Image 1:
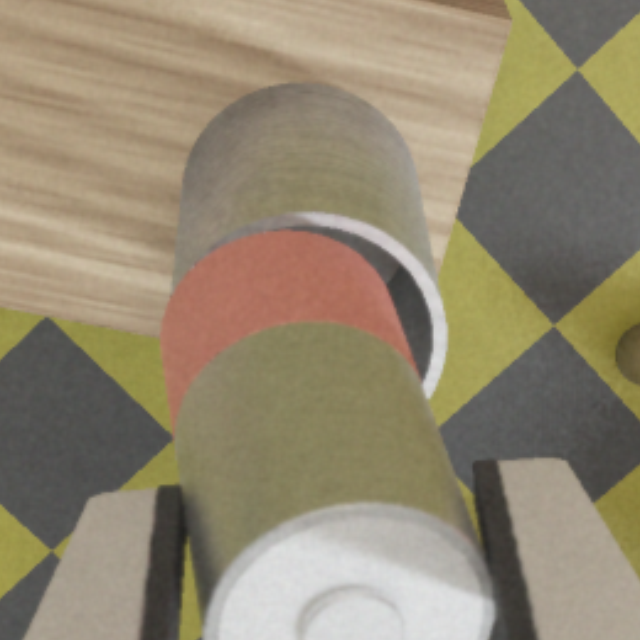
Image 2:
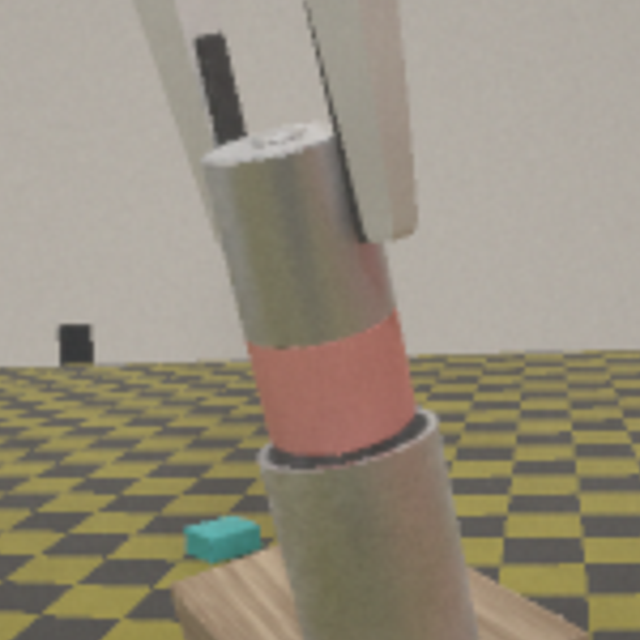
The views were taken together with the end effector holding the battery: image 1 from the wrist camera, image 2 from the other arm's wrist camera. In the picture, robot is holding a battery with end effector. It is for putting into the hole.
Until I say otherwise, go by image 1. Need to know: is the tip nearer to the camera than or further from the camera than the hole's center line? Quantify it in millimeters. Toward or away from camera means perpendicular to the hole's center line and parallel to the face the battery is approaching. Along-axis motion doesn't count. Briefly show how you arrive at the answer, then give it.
Image 1: tip at [278, 335], hole at [306, 343]
Image 2: tip at [342, 421], hole at [347, 437]
Let g be the gap along the axis, d the offset away from image 1's camera, and s the offset to the right in image 1
s ≈ -3.1 mm
In image 1 it looks -1.0 mm out along the axis: 0.45 g + 0.89 d + 0.02 s = -1.0
In image 2 it looks 2.8 mm out along the axis: 0.96 g - 0.17 d - 0.23 s = 2.8
Solving: g = 1.8 mm, d = -2.0 mm
So: nearer, 2.0 mm

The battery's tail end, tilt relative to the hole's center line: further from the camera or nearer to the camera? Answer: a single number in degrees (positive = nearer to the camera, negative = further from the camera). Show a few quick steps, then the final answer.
If it were straight, the battery would be seen about 27° from end-on
It's seen about 31° from end-on
Its tail end leans 31 - 27 = 4° further from the camera, so its tip points nearer to the camera
So: -4

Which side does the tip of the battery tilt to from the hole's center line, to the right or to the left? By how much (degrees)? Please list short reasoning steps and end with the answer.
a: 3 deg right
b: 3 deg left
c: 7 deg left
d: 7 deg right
Tip at [278, 335]
50 mm back along its center line: [351, 626]
If it were straight, that would be at [281, 597]
The difference has a component of 69.7 px to the right
At about 11.55 px/mm, that's 69.7 / 11.55 = 6.0 mm
Its tail end leans asin(6.0 / 50) = 7° that way, so its tip points to the left
So: c

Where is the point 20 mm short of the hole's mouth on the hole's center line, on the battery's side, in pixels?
[310, 433]

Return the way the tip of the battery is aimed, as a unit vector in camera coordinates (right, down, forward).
[-0.16, -0.59, 0.79]

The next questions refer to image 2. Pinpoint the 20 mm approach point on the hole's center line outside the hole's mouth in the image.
[321, 324]

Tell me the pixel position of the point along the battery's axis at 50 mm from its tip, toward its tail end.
[279, 139]

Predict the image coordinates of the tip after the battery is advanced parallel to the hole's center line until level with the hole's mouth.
[344, 431]

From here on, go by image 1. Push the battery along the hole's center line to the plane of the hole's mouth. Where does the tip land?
[278, 328]

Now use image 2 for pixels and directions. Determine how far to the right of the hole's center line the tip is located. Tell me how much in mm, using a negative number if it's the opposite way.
-0.2

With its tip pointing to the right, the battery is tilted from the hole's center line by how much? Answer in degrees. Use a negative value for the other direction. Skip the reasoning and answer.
-1
